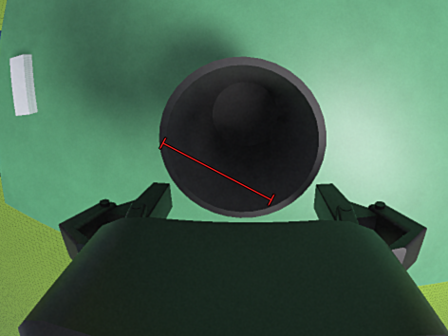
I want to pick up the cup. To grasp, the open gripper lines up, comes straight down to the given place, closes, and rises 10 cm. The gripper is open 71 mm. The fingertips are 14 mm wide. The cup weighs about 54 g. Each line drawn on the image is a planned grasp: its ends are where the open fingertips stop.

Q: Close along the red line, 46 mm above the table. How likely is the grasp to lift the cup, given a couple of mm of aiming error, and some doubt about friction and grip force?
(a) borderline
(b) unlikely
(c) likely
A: b
